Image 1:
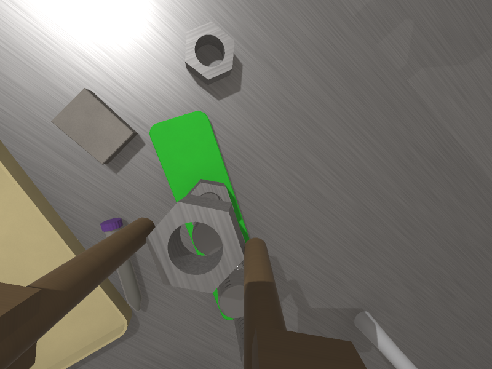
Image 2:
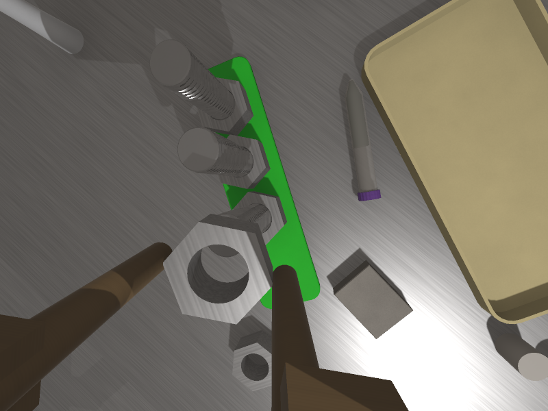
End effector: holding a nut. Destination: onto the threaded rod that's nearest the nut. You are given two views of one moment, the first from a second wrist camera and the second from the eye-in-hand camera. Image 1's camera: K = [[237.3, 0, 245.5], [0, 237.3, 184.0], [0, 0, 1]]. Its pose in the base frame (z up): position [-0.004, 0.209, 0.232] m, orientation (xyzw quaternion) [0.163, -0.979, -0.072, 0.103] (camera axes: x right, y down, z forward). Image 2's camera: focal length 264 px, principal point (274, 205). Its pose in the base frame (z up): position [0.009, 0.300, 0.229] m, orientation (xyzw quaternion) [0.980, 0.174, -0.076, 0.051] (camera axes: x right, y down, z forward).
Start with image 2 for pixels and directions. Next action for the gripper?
Swing the nut's back end 10° left and 3° up in the image, pivoting on its leading end. Shift the nut 0.0054 m left and 0.0080 m up in the image. Then guide it straight on.
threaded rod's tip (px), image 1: (212, 237)
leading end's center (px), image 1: (203, 233)
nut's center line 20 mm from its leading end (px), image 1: (195, 248)
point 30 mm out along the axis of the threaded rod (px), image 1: (215, 262)
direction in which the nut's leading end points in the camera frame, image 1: [-0.01, -0.13, 0.99]
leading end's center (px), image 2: (226, 257)
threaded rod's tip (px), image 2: (225, 235)
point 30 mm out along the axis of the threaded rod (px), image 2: (199, 249)
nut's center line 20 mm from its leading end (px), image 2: (218, 274)
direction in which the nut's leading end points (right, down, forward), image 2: [-0.01, -0.13, 0.99]
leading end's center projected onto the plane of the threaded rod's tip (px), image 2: (235, 251)
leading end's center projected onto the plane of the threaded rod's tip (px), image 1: (203, 225)

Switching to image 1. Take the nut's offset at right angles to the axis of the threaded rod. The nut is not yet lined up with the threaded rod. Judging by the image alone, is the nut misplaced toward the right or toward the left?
Toward the left
